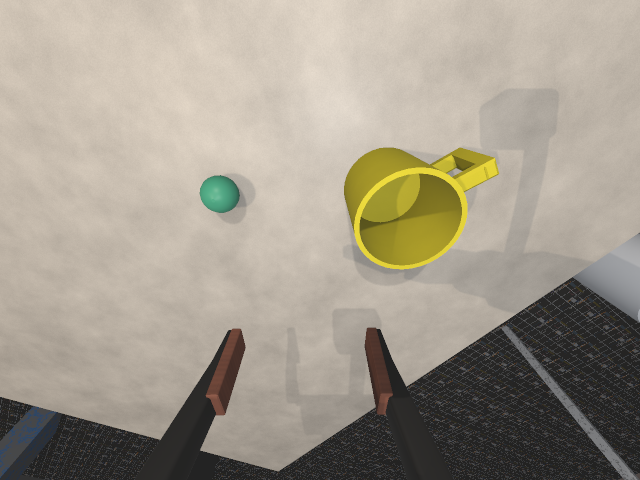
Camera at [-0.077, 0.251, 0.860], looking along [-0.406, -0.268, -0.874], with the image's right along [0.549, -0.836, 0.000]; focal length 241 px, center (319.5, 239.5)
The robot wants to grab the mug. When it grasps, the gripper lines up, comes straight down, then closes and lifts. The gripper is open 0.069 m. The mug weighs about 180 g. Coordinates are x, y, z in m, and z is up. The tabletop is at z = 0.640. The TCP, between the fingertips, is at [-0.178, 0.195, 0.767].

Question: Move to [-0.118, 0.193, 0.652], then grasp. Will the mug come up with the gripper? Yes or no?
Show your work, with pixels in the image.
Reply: Open fingertips: [310, 191] and [388, 190]
Their height above the table: 0.012 m
Way in: clear.
The fingers overlap it by 0.065 m from their tips.
Width at the pads: 0.004 m
Once gripped, the pads press on it head-on.
Weight: about 180 g
Center of mass: [398, 196], 0.040 m horizontally from the middle of where it's gripped
The pads can hold that.
Answer: Yes

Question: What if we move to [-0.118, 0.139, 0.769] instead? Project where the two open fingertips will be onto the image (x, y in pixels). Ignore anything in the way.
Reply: [389, 315] and [521, 314]

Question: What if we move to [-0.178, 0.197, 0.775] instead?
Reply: [236, 349] and [364, 348]

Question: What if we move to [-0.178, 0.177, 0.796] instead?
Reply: [261, 402] and [404, 401]

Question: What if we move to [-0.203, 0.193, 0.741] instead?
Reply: [242, 327] and [339, 327]

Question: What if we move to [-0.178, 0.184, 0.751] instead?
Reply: [267, 323] and [375, 322]

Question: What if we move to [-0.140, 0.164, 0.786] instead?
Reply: [328, 349] and [475, 348]

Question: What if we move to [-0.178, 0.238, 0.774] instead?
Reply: [159, 316] and [298, 315]

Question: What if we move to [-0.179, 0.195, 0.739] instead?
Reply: [254, 303] and [358, 302]
